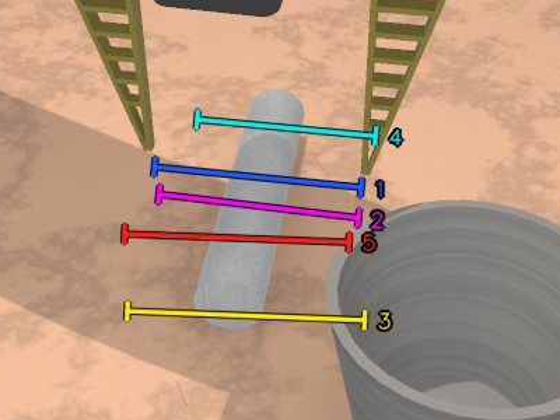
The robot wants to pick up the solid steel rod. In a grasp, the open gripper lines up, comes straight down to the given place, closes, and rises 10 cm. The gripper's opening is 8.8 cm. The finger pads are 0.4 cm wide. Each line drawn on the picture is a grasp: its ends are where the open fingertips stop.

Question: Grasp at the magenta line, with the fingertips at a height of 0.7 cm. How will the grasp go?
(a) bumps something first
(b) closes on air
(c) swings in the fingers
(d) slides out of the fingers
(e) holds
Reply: e
